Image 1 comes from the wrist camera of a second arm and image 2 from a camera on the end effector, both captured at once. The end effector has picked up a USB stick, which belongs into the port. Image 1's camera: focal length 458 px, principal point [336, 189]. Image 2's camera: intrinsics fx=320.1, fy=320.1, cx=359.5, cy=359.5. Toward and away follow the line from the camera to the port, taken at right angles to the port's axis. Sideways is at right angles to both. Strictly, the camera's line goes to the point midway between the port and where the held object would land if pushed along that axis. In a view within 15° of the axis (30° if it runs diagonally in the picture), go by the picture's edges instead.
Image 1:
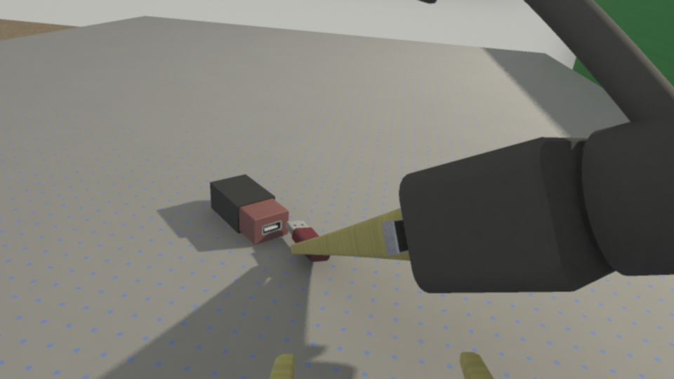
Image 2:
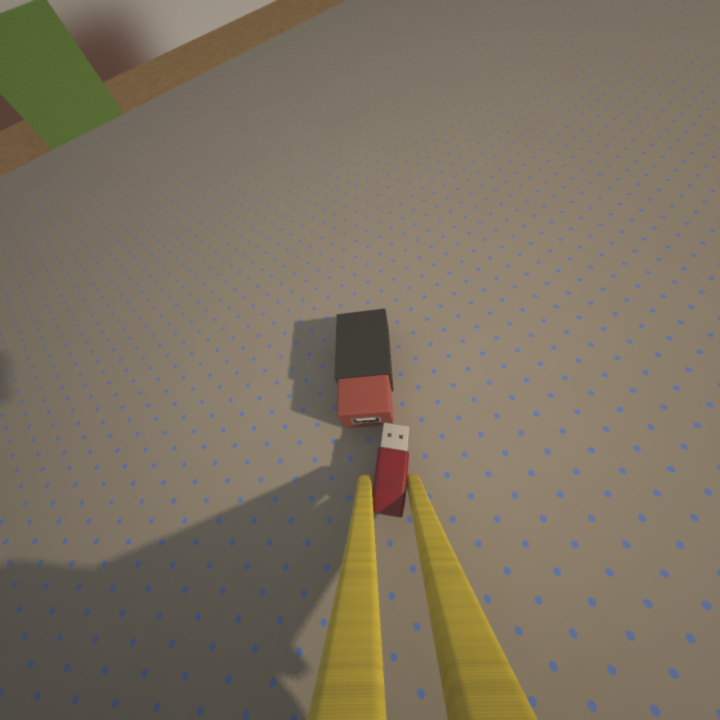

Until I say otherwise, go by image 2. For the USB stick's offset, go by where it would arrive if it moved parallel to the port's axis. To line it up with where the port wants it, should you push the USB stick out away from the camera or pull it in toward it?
Push out

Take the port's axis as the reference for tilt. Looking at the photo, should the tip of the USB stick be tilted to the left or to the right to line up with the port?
To the left.

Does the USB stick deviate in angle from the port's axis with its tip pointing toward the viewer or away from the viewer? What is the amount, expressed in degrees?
toward, 1 degree

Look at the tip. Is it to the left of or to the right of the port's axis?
right

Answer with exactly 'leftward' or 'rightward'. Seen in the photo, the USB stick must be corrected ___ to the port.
leftward

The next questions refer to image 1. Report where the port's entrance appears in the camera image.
[271, 227]

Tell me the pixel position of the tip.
[294, 223]

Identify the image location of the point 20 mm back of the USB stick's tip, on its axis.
[307, 239]

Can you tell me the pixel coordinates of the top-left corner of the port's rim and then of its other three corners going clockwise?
[263, 226], [280, 221], [280, 228], [263, 233]

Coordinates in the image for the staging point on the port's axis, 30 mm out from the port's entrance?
[298, 250]

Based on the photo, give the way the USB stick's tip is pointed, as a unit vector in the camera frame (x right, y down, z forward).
[-0.47, -0.43, 0.77]

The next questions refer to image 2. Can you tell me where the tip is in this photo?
[396, 425]

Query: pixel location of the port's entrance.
[366, 420]

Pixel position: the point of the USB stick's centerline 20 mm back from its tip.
[391, 468]

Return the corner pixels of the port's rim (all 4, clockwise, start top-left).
[352, 419], [378, 417], [379, 421], [354, 423]

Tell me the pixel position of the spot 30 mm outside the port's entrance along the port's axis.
[367, 485]

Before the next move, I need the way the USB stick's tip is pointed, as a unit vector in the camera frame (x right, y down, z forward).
[0.16, -0.86, 0.49]

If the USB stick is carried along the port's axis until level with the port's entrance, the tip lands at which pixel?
[395, 417]

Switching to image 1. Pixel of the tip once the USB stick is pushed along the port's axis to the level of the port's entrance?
[291, 221]
